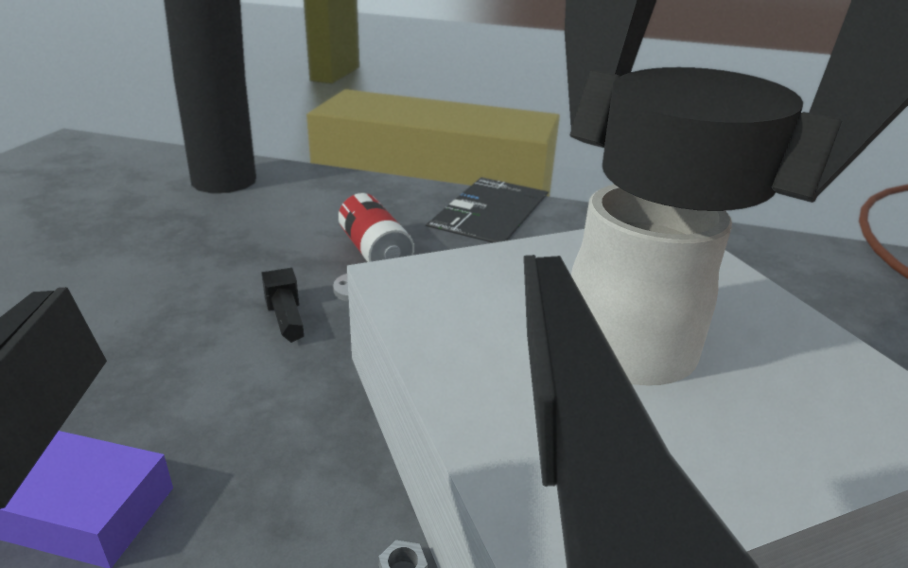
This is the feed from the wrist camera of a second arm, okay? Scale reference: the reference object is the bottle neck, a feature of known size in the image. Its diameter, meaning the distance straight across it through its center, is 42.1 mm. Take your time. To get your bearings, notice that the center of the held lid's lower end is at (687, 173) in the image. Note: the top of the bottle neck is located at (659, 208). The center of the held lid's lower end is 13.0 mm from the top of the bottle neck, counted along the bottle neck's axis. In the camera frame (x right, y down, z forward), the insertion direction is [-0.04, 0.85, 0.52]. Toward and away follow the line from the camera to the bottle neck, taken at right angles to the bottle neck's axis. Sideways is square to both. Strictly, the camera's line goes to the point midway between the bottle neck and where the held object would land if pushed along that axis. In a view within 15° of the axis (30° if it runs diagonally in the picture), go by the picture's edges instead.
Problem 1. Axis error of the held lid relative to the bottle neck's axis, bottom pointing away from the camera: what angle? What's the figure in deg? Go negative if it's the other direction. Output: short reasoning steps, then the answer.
Bottom at (687, 173)
20 mm back along its center line: (702, 104)
If it were straight, that would be at (703, 103)
The difference has a component of 0.8 px towards the camera
At about 0.96 px/mm, that's 0.8 / 0.96 = 0.8 mm
Its rear end leans asin(0.8 / 20) = 2° that way, so its bottom points away from the camera
Answer: 2
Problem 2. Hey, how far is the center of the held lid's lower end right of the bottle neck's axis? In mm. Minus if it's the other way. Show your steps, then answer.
Bottom at (687, 173), bottle neck at (659, 208)
Gap along the axis ≈ 13.0 mm
Pushed straight on, it lands at (677, 214)
Its miss has a component of 18.5 px right
Scale that way ≈ 3.48 px/mm
Offset = 18.5 / 3.48 = 5.3 mm
Answer: 5.3
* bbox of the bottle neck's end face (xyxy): [592, 182, 729, 239]
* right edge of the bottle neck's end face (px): (729, 220)
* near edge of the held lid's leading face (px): (679, 208)
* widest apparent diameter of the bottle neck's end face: 139 px
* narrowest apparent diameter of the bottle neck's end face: 53 px
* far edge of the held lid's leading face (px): (692, 144)
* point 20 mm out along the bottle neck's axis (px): (673, 144)
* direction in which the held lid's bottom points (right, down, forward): [0.00, 0.83, 0.55]
